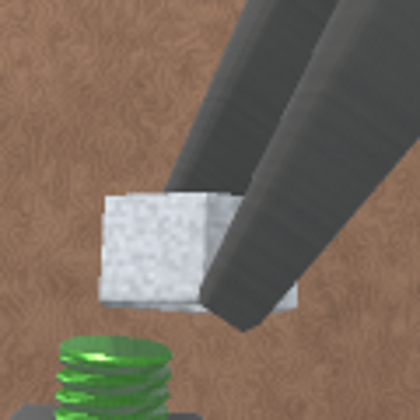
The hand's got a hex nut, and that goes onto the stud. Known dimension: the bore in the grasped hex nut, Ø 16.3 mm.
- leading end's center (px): (194, 307)
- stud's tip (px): (116, 346)
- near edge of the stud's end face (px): (114, 357)
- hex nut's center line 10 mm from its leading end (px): (196, 233)
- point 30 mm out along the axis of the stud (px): (134, 124)
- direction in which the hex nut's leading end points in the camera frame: [-0.03, 0.96, -0.29]
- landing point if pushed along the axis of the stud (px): (191, 352)
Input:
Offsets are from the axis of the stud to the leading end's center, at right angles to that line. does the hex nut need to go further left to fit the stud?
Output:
yes
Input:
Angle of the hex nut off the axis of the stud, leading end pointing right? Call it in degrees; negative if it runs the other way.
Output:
+2
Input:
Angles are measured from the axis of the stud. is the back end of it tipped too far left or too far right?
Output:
left
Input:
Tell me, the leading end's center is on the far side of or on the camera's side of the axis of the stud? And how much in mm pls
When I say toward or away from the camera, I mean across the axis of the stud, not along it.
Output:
Can't tell exactly from this view: somewhere between 6 mm to the camera's side and 4 mm to the far side. I'd look again from closer, or from another side.
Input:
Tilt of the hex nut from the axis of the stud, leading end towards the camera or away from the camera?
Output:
towards
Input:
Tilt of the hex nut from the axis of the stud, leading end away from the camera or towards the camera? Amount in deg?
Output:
12 deg towards
